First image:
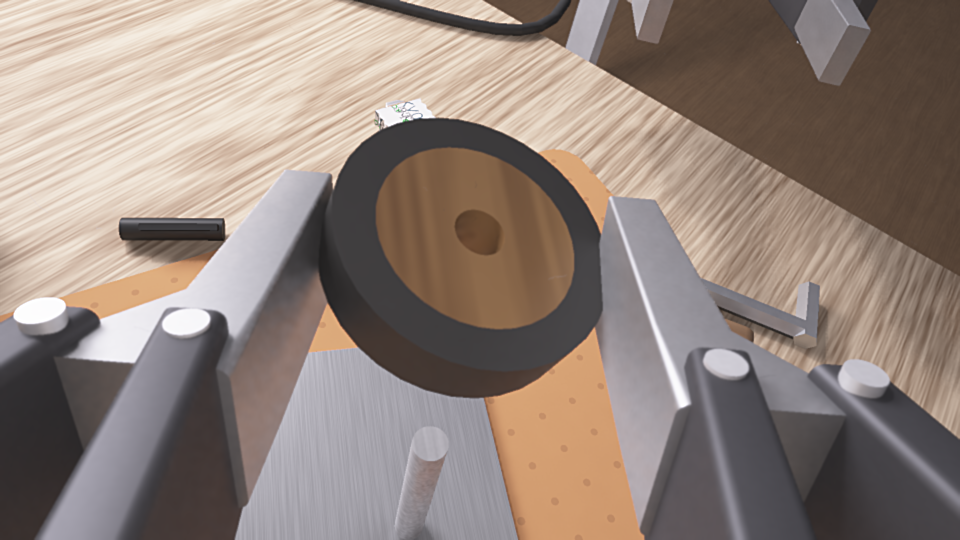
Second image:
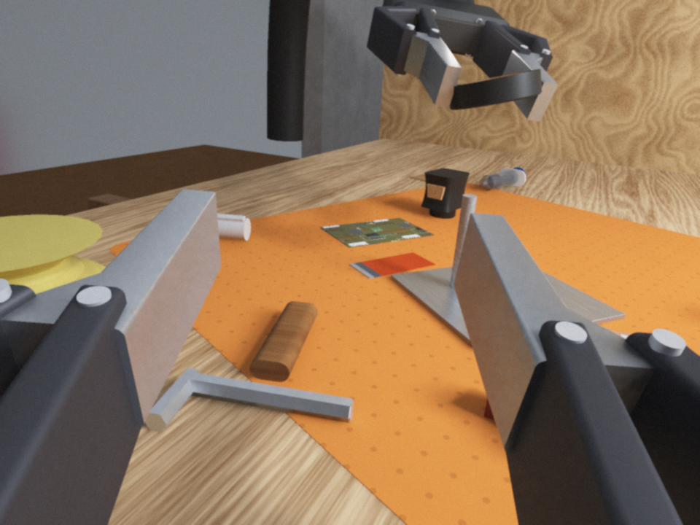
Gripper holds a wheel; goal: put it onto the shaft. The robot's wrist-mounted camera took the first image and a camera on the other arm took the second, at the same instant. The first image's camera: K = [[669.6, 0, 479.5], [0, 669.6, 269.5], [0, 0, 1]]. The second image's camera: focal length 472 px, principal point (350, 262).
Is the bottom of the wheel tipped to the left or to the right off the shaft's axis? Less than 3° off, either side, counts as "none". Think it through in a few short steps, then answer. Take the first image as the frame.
Bottom at (453, 269)
10 mm back along its center line: (474, 239)
If it were straight, that would be at (461, 232)
The difference has a component of 14.2 px to the right
At about 6.05 px/mm, that's 14.2 / 6.05 = 2.3 mm
Its tail end leans asin(2.3 / 10) = 13° that way, so its bottom points to the left
So: left

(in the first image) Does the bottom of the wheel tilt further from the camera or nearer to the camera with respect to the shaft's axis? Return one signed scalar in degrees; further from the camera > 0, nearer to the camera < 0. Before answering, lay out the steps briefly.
Bottom at (453, 269)
10 mm back along its center line: (474, 239)
If it were straight, that would be at (461, 232)
The difference has a component of 2.5 px nearer to the camera
At about 4.52 px/mm, that's 2.5 / 4.52 = 0.6 mm
Its tail end leans asin(0.6 / 10) = 3° that way, so its bottom points further from the camera
So: 3

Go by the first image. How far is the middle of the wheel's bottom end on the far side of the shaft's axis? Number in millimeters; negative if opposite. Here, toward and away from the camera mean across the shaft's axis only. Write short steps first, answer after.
The first image: bottom at (453, 269), shaft at (430, 443)
The second image: bottom at (494, 101), shaft at (469, 195)
Let g be the gap along the axis, d the offset away from the first image's camera, and s the offset to the right in the first image
s ≈ -3.6 mm
In the first image it looks 29.8 mm out along the axis: 0.41 g + 0.91 d + 0.02 s = 29.8
In the second image it looks 52.0 mm out along the axis: 0.97 g - 0.22 d - 0.06 s = 52.0
Solving: g = 55.2 mm, d = 8.0 mm
So: 8.0
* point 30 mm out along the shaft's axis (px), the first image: (446, 381)
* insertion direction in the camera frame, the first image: [-0.16, 0.61, 0.78]
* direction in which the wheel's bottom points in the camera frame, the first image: [-0.38, 0.50, 0.78]
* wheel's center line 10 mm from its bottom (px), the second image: (493, 82)
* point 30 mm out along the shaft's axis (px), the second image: (477, 145)
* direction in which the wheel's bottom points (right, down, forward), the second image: [0.19, 0.93, 0.32]
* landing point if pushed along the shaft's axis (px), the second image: (479, 199)
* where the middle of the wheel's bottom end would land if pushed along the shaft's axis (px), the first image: (423, 408)
